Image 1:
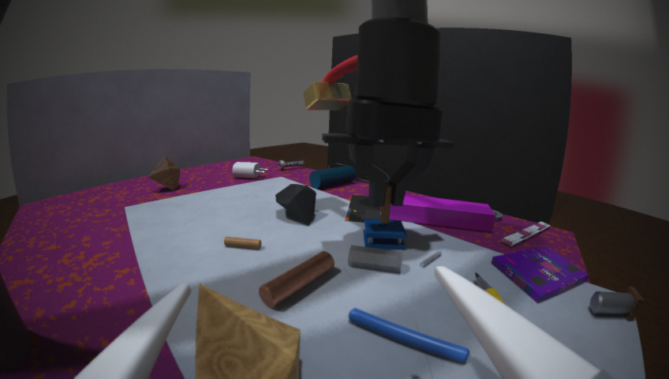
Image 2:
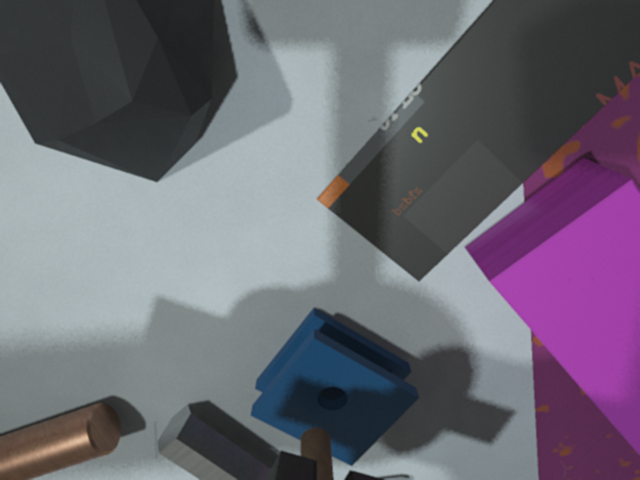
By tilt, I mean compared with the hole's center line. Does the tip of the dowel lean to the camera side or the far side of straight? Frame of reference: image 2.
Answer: It leans to the far side, by 4°.
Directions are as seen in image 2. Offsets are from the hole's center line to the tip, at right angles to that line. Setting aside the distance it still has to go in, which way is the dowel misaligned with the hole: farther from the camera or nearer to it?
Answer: Farther
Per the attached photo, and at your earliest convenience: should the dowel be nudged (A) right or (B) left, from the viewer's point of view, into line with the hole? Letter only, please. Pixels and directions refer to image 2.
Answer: A
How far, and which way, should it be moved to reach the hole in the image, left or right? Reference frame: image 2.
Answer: 5.4 mm right
